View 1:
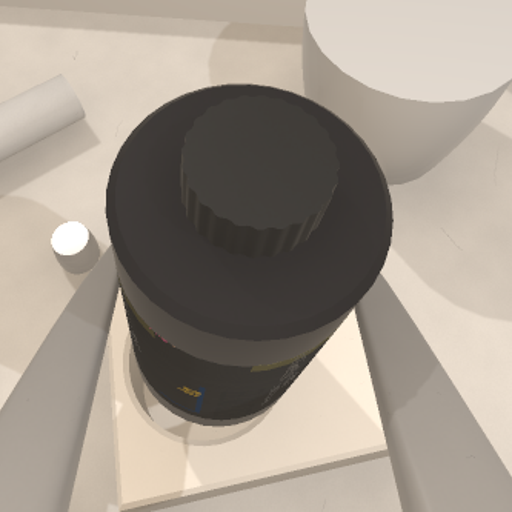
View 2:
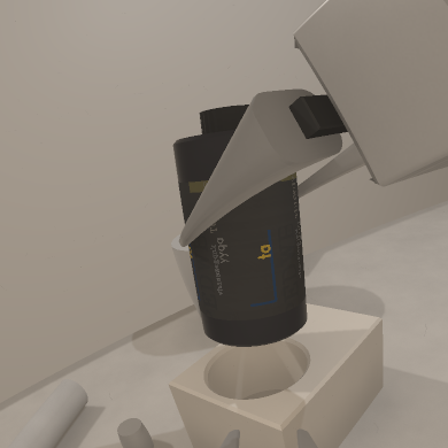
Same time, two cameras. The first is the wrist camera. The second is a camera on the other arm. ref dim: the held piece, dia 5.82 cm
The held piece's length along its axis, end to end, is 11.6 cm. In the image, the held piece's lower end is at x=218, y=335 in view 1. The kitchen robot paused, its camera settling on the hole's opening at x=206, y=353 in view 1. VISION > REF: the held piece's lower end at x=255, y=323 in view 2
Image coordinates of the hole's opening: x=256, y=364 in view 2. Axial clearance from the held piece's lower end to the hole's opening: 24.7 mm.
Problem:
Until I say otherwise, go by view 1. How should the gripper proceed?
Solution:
Tilt the held piece's top 5.3° to the left, pivoting on its leading end. Shift the held piece 5.5 mm to the left. Then push it straight in.
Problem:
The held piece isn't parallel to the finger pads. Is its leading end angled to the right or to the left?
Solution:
left
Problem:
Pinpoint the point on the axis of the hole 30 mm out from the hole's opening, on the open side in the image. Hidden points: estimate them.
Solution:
x=202, y=331
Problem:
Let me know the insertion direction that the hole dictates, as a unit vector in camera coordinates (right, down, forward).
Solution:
[-0.02, 0.56, 0.83]
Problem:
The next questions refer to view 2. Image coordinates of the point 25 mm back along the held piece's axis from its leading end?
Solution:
x=250, y=281
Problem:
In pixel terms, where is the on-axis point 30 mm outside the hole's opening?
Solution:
x=246, y=319
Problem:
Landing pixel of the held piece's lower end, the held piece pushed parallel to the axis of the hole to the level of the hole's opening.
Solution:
x=263, y=359
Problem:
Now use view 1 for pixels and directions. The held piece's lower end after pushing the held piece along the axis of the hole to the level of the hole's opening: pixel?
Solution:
x=220, y=353
